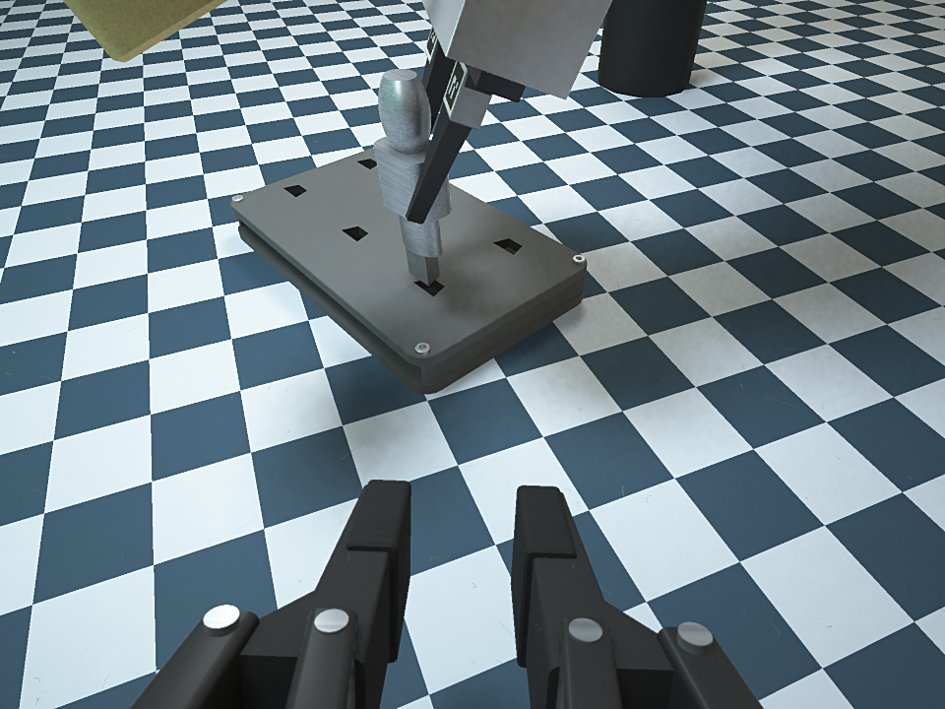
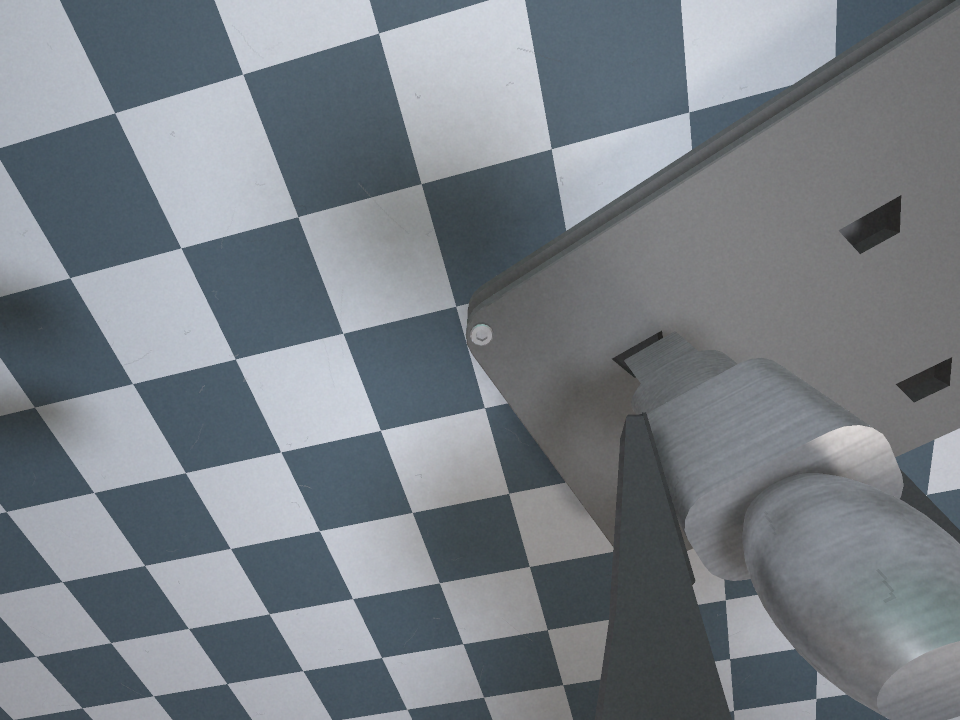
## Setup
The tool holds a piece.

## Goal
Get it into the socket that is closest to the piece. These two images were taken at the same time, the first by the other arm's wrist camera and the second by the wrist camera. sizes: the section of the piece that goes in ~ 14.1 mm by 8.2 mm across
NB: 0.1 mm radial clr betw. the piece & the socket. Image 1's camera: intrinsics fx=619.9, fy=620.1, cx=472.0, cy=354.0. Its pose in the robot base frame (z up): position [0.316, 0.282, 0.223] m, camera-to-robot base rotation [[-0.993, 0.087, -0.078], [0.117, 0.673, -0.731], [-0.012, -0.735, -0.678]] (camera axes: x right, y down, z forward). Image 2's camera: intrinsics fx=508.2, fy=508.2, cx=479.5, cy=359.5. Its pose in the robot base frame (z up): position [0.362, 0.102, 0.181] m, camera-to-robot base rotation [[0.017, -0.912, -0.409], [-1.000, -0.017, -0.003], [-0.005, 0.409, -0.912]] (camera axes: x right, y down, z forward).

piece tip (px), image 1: (426, 275)
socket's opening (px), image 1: (430, 285)
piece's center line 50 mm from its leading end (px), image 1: (412, 168)
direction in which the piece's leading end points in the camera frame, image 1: [0.06, 0.74, 0.67]
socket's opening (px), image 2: (643, 357)
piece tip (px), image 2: (655, 358)
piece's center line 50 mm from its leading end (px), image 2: (759, 472)
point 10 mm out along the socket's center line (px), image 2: (655, 373)
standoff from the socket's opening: 4.2 mm
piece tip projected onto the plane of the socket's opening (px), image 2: (650, 351)
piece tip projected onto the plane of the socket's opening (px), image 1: (426, 283)
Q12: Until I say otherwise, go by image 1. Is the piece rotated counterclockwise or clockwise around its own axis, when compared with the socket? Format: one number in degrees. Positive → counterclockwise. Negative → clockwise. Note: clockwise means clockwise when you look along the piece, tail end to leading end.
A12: -1
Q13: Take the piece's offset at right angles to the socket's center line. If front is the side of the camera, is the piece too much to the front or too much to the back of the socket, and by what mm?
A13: Too much to the back, 1.6 mm.
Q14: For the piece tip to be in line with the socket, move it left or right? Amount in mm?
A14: right, 1.7 mm
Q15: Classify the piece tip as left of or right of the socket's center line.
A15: left
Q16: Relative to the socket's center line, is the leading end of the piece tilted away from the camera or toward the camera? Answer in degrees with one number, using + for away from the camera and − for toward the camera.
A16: -1
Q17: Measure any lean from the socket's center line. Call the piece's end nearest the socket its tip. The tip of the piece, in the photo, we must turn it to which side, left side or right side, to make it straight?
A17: left
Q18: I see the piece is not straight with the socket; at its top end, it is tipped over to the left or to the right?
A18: It is tipped to the left.
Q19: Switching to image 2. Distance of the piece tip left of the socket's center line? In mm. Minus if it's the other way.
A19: -1.6
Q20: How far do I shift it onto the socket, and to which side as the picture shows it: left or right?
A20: 1.6 mm to the left
